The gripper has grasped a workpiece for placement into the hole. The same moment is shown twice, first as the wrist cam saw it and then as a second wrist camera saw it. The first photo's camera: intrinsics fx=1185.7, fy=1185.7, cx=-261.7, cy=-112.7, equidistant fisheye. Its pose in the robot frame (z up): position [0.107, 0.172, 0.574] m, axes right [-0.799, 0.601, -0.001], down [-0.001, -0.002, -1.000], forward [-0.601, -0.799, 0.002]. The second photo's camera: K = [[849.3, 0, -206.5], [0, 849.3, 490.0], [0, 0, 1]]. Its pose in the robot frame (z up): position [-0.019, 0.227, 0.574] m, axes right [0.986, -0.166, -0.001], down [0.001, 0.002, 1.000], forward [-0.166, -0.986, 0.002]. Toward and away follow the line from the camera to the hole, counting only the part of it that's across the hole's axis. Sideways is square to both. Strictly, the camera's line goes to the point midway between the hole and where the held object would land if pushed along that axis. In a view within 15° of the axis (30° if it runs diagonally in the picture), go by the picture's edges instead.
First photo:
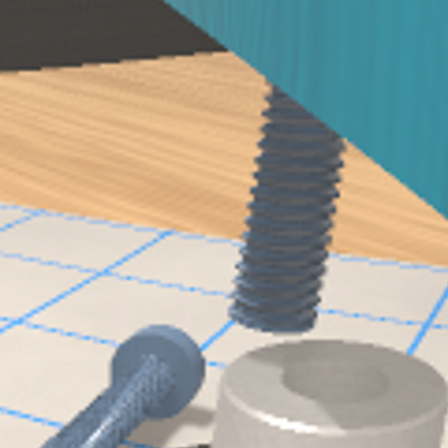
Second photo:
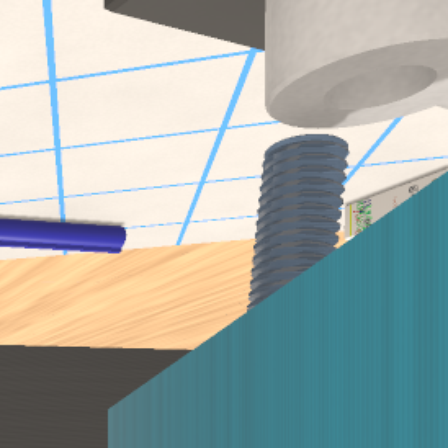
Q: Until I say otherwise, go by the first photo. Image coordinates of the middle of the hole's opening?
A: [336, 380]
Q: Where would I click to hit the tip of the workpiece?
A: [270, 321]
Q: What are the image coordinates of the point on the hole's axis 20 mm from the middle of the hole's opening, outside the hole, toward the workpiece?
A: [361, 134]
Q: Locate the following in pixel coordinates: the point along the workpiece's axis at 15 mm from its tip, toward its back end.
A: [301, 146]
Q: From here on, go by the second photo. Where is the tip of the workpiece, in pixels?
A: [305, 149]
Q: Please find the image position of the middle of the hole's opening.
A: [378, 88]
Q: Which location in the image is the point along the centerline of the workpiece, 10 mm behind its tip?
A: [295, 242]
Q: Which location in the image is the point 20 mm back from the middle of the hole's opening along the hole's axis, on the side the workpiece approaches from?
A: [377, 297]
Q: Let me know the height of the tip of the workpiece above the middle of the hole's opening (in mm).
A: 2.4 mm
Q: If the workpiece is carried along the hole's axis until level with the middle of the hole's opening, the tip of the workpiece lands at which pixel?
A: [305, 126]
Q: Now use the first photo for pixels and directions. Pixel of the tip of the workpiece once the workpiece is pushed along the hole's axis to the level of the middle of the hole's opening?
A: [267, 347]
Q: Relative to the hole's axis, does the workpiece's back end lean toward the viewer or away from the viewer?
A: away
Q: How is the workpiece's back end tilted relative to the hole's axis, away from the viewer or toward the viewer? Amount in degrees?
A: away, 5.0°
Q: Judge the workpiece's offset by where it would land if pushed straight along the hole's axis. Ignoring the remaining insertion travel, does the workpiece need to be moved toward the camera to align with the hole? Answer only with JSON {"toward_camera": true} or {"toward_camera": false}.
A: {"toward_camera": true}
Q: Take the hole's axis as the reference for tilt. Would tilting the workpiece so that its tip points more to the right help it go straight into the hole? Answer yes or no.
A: yes
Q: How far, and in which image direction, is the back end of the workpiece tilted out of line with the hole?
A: 5.0° to the right
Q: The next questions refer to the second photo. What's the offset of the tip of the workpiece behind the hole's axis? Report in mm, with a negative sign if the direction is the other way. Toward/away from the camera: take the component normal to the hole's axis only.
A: 6.2
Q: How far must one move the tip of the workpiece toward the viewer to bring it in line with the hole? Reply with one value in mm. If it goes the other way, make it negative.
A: 6.2
